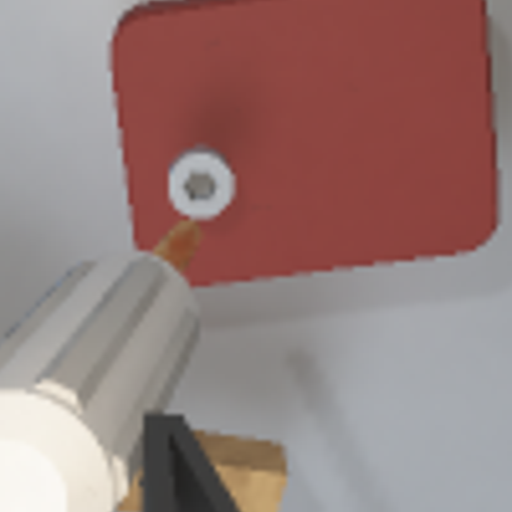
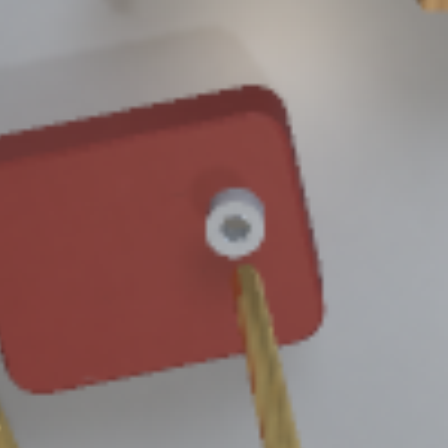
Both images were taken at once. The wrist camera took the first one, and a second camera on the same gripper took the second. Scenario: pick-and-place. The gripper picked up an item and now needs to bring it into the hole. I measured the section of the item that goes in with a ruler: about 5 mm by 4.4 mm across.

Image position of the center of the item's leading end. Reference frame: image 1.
(187, 234)
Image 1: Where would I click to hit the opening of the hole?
(200, 185)
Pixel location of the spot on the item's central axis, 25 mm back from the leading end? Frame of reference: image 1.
(168, 261)
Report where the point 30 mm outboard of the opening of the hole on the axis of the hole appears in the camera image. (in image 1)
(203, 222)
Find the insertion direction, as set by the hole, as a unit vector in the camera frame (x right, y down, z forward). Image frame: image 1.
[0.06, -0.32, 0.94]
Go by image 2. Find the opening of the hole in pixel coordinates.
(234, 229)
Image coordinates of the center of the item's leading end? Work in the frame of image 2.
(244, 276)
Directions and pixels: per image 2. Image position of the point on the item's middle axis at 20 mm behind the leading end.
(257, 335)
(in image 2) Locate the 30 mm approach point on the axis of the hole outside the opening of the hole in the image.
(230, 299)
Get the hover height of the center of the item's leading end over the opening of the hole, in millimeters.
26.8
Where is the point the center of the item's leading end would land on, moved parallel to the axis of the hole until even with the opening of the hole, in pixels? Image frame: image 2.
(247, 216)
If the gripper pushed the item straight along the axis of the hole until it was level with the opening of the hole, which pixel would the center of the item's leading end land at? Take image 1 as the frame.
(185, 200)
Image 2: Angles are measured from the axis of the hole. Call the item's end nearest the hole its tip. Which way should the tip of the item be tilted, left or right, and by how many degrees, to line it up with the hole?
Right, 7 degrees
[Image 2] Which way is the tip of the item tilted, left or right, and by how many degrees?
Left, 7 degrees
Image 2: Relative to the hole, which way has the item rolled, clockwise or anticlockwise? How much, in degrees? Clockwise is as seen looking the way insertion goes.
Can't tell exactly from this view: somewhere between 37 degrees clockwise and 3 degrees anticlockwise. I'd look again from closer, or from another side.
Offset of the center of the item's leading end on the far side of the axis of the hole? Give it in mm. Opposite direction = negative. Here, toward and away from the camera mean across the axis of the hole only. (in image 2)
-2.7
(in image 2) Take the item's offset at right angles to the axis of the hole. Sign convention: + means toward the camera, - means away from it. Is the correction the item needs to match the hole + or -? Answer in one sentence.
The correction is -.
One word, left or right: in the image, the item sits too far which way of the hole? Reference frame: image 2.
right
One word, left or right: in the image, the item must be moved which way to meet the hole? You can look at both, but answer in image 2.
left
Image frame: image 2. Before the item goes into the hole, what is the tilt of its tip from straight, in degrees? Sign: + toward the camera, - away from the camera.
+3°
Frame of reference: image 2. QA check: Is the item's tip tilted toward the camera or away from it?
The tip is tilted 3° toward the camera.
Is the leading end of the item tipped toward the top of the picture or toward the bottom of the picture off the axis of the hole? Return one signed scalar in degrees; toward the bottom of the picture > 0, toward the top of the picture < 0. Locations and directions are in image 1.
3
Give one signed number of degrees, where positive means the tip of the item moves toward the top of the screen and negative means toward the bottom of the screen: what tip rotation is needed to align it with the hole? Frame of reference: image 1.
3
